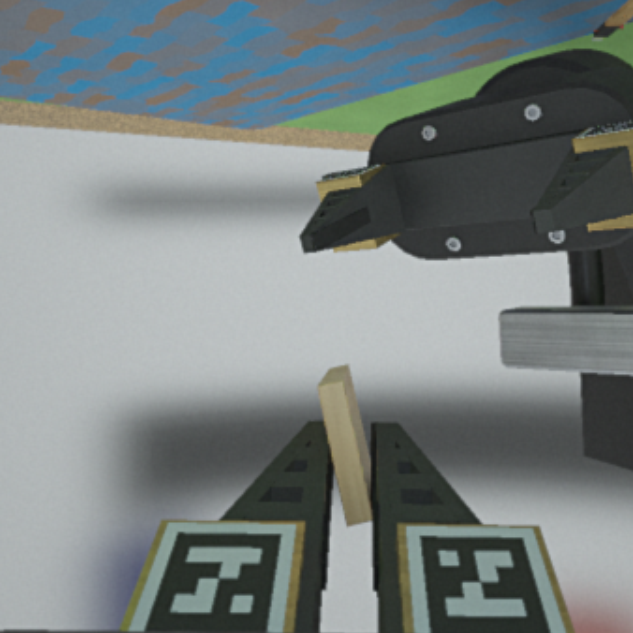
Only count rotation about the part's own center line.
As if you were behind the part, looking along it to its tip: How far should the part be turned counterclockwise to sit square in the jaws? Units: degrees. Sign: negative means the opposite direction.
-14
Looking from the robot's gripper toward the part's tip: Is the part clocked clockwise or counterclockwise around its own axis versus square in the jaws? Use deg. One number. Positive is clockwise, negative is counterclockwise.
-14
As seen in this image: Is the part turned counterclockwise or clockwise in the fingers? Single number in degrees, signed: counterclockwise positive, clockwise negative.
14
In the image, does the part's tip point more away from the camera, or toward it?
away
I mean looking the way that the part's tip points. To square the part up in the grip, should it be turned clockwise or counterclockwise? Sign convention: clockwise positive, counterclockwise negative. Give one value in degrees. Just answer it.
14
